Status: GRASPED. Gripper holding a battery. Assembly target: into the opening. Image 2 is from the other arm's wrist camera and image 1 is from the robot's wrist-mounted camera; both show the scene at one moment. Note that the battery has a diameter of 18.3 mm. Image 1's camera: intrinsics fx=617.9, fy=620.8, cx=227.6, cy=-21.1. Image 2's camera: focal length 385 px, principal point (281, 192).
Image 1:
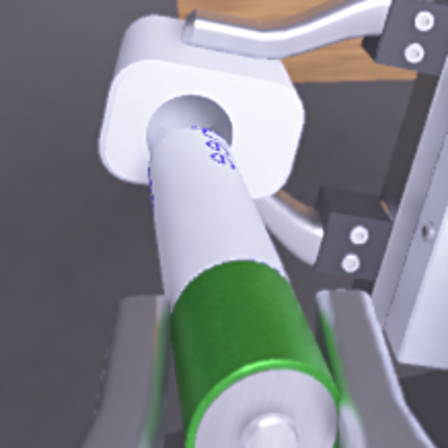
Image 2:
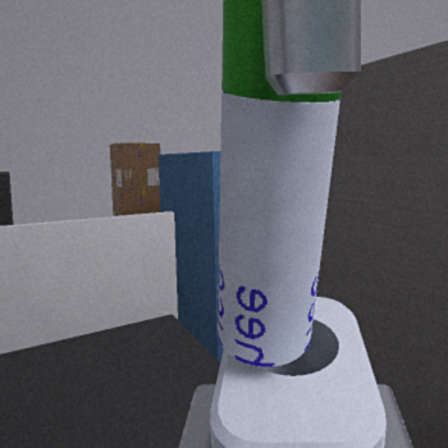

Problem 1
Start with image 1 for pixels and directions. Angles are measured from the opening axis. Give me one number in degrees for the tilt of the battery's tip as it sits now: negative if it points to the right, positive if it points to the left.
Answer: +6°
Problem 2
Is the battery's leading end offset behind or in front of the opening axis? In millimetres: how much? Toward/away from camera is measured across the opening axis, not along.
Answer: behind, 5.7 mm
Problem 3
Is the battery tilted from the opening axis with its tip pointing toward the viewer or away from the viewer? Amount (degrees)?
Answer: away, 3 degrees
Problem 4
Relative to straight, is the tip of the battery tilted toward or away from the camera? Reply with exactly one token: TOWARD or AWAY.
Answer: AWAY
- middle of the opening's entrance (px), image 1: (189, 135)
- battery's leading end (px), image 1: (191, 167)
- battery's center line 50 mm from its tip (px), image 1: (239, 338)
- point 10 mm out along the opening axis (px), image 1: (191, 158)
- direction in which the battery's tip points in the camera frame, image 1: [-0.19, -0.17, 0.97]
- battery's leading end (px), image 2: (264, 332)
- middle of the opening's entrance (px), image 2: (292, 342)
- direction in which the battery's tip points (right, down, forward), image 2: [-0.07, 0.93, 0.35]
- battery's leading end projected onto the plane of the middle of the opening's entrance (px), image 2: (264, 346)
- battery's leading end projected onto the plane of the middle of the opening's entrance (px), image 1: (190, 159)
